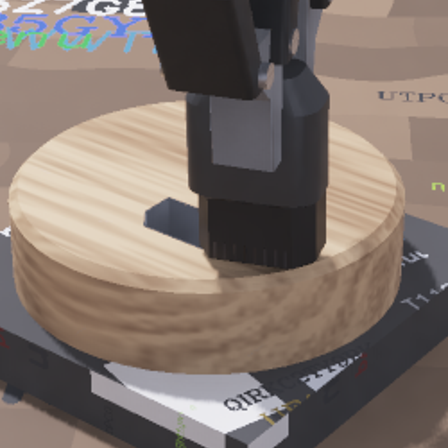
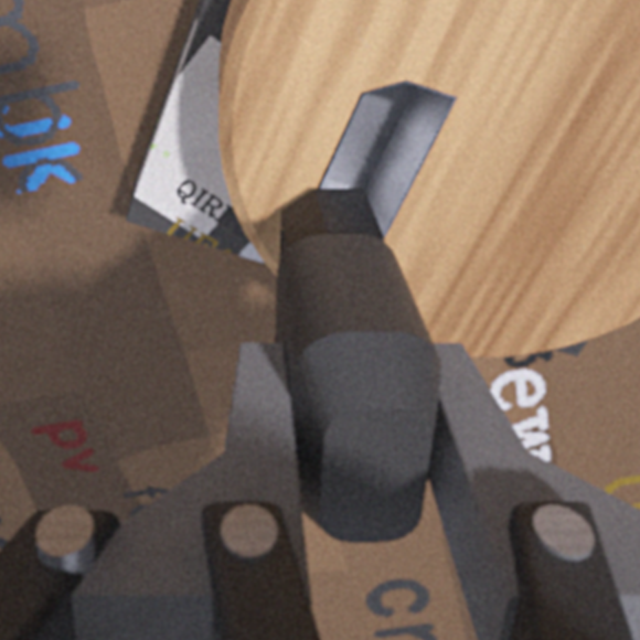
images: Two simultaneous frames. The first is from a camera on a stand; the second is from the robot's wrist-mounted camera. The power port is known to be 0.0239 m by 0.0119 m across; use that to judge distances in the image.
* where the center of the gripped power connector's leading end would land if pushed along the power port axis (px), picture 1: (258, 258)
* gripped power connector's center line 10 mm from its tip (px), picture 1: (258, 205)
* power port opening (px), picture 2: (378, 158)

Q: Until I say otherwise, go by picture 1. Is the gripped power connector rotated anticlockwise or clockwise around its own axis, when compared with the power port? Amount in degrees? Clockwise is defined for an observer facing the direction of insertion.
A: 20 degrees anticlockwise

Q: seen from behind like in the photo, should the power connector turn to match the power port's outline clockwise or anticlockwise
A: clockwise
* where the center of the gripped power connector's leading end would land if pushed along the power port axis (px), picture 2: (317, 251)
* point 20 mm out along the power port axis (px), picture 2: (411, 237)
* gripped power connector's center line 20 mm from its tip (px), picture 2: (341, 349)

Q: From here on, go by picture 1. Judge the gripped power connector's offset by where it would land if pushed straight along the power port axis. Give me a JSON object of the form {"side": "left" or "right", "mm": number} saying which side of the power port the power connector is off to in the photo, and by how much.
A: {"side": "right", "mm": 12}

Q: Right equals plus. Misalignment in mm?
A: 12 mm
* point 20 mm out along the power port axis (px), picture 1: (195, 138)
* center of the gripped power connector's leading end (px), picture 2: (318, 258)
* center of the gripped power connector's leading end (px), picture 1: (258, 250)

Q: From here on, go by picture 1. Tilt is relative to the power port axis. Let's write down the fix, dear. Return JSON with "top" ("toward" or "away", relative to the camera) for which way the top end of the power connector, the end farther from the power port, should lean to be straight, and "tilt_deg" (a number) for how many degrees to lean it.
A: {"top": "toward", "tilt_deg": 2}
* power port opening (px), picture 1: (196, 226)

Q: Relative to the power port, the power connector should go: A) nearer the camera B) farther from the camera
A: B

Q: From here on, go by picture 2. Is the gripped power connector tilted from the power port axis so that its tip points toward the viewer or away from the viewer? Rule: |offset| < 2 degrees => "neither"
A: neither

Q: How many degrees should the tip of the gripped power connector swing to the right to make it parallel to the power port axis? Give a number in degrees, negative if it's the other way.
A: 2

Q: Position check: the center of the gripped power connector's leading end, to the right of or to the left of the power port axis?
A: left
